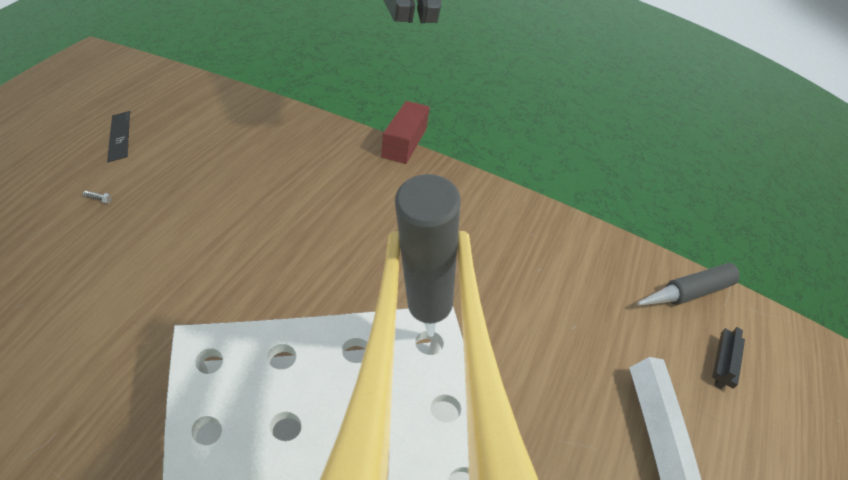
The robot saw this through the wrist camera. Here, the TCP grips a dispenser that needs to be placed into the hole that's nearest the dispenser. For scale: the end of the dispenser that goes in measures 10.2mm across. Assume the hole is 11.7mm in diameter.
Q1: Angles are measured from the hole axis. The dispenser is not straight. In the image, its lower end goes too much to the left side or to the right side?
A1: right

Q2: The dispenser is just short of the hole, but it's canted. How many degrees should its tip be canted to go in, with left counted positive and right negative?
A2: +5°

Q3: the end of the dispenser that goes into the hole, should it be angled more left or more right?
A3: left

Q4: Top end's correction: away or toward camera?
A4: away

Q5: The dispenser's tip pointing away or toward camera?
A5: away

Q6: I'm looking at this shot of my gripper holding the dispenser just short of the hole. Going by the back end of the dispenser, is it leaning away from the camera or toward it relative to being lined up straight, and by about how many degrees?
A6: Toward the camera, 14°

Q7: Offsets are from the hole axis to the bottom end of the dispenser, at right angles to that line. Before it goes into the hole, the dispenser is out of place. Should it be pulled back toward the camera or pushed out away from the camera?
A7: Pulled back

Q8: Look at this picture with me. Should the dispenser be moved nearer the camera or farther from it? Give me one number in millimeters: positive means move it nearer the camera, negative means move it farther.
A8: +2.8 mm
